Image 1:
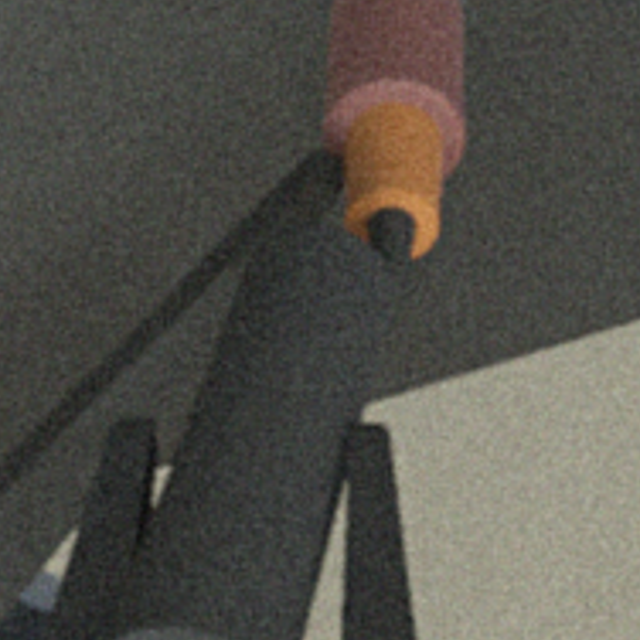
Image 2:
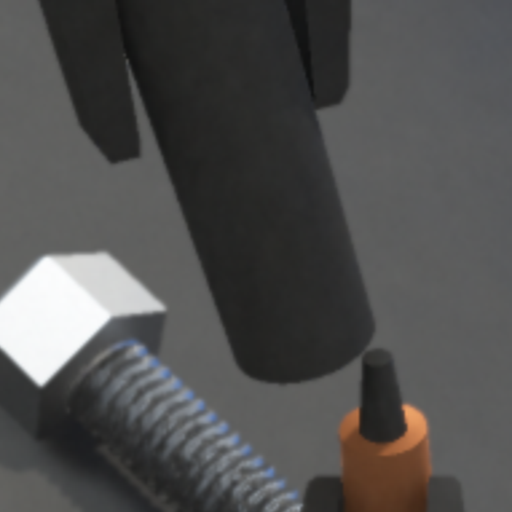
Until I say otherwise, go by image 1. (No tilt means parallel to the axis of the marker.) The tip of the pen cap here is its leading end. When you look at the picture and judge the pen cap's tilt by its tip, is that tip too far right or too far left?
The tip is too far right.

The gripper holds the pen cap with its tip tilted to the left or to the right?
The tip is tilted to the right.

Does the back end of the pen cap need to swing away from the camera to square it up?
Yes

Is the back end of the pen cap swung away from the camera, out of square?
No

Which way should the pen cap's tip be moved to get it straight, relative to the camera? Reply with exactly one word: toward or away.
toward

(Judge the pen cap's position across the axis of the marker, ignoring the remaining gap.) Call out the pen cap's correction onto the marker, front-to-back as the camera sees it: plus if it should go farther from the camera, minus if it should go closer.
+2 mm

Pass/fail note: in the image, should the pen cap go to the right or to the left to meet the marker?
To the right

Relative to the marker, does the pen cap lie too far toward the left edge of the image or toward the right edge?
It lies too far toward the left edge.

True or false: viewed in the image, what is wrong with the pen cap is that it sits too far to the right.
False
